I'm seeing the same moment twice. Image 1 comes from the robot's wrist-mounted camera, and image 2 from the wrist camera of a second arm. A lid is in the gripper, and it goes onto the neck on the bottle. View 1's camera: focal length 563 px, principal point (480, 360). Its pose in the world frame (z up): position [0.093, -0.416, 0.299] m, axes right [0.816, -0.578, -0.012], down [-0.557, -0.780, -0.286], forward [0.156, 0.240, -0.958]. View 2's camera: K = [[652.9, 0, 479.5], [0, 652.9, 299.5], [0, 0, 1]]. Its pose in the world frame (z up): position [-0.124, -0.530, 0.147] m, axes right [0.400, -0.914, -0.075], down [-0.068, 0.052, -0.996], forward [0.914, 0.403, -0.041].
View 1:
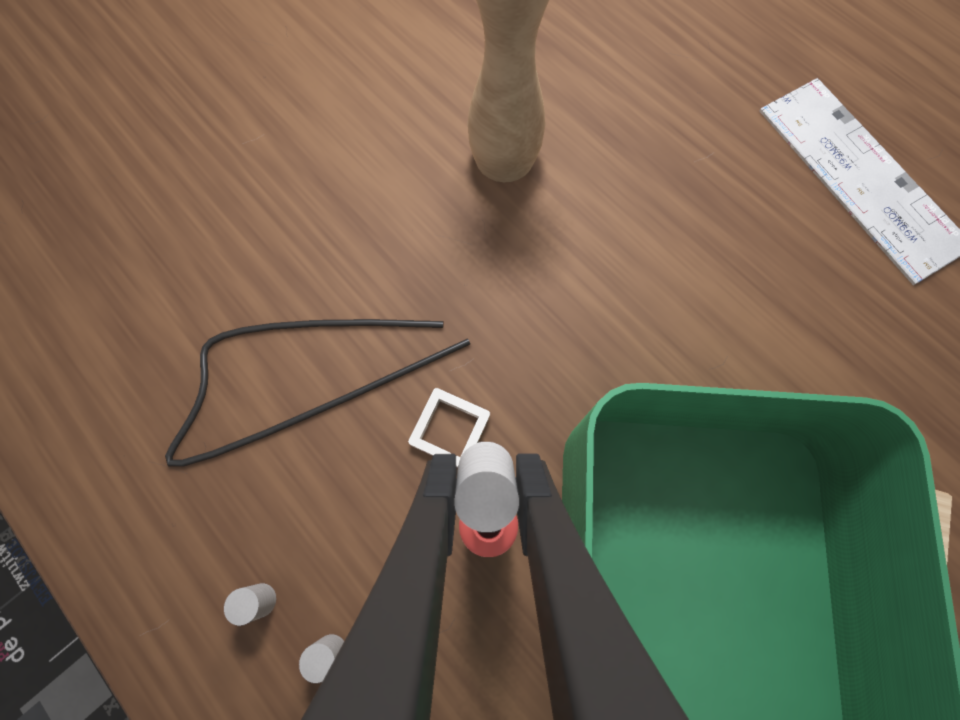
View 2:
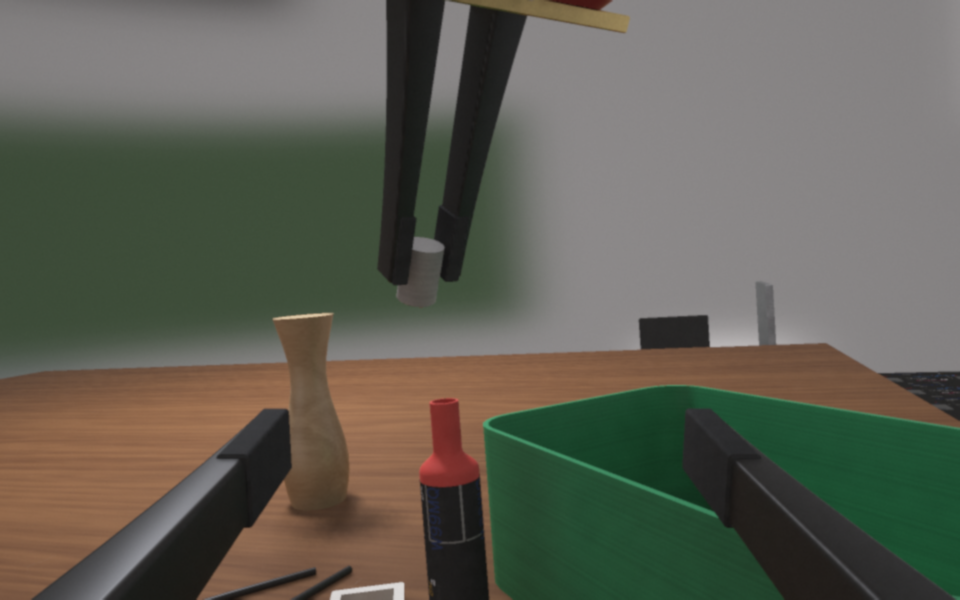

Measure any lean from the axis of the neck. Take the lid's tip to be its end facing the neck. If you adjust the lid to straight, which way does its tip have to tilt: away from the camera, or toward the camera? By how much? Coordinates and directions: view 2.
Toward the camera, 24 degrees
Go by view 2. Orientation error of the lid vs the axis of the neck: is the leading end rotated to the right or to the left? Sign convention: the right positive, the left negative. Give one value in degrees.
-12
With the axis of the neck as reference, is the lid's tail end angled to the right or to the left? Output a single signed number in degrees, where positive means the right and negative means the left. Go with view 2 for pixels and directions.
12
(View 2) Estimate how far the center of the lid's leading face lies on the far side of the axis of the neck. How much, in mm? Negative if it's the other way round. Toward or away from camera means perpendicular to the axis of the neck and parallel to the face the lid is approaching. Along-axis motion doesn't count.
13
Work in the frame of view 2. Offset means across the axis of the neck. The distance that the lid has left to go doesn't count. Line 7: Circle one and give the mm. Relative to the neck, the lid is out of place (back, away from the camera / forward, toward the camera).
Back, away from the camera, 13 mm
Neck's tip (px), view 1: (488, 525)
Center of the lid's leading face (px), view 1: (485, 468)
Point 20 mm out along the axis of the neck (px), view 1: (488, 525)
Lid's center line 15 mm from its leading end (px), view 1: (486, 489)
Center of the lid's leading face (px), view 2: (416, 298)
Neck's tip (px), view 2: (443, 401)
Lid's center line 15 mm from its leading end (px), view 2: (421, 263)
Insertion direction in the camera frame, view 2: [0.08, 1.00, 0.04]
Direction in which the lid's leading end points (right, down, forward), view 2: [-0.17, 0.90, 0.41]
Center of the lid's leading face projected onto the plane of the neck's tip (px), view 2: (423, 396)
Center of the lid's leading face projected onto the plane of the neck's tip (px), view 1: (486, 479)
